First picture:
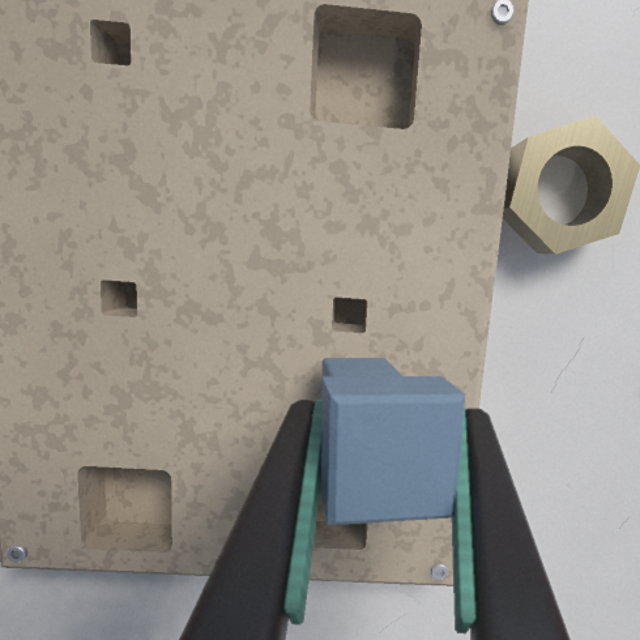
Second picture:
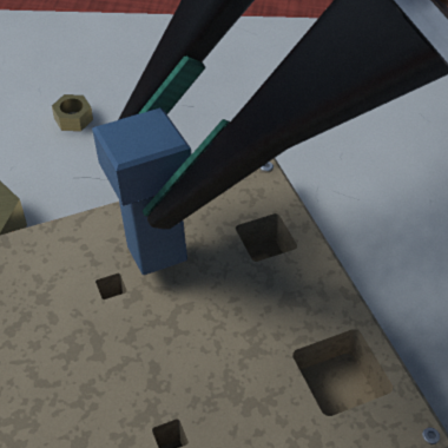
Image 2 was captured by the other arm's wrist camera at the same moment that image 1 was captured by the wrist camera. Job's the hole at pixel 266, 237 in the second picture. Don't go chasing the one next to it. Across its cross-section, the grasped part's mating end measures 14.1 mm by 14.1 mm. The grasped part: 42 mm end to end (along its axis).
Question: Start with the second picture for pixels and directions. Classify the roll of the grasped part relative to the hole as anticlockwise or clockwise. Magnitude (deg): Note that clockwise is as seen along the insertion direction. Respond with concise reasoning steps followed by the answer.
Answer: Across its leading end, its midline runs from (134, 260) to (179, 244)
Matched to the hole, that would run from (134, 259) to (179, 245)
So it's rolled about 2° anticlockwise
Answer: 2° anticlockwise
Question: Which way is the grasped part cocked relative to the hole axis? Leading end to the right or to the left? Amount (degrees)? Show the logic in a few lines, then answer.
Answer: Leading end at (157, 252)
30 mm back along its center line: (145, 172)
If it were straight, that would be at (152, 183)
The difference has a component of 7.8 px to the left
At about 3.81 px/mm, that's 7.8 / 3.81 = 2.0 mm
Its tail end leans asin(2.0 / 30) = 4° that way, so its leading end points to the right
Answer: 4° right
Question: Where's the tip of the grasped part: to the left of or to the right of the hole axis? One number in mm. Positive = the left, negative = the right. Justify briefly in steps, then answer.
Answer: Leading end at (157, 252), hole at (266, 237)
Gap along the axis ≈ 6.5 mm
Pushed straight in, it lands at (158, 265)
Its miss has a component of 107.3 px to the left
Scale that way ≈ 3.3 px/mm
Offset = 107.3 / 3.3 = 32.5 mm
Answer: 32.5
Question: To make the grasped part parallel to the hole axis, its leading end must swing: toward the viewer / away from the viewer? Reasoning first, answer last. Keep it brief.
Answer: If it were straight, the grasped part would be seen about 37° from end-on
It's seen about 46° from end-on
Its tail end leans 46 - 37 = 9° away from the viewer, so its leading end points toward the viewer
Answer: Away
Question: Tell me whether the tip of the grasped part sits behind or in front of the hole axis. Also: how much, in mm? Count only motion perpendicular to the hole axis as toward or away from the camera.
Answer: 11.7 mm in front
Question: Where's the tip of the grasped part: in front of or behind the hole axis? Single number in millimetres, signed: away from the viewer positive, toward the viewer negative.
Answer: -11.7
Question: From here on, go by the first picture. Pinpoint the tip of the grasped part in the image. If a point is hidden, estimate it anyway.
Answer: (354, 389)
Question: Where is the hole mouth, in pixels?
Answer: (336, 520)
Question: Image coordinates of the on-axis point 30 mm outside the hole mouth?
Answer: (330, 596)
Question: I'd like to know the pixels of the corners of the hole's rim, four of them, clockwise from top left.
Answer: (306, 489), (370, 492), (365, 550), (303, 547)
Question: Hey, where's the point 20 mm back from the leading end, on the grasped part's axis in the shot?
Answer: (370, 417)
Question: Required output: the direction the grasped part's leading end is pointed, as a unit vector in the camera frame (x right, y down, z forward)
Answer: [-0.20, -0.23, 0.95]
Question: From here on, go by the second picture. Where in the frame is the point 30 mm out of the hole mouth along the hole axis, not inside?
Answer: (273, 170)
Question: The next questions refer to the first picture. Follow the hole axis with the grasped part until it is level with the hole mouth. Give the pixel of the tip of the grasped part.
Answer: (354, 382)
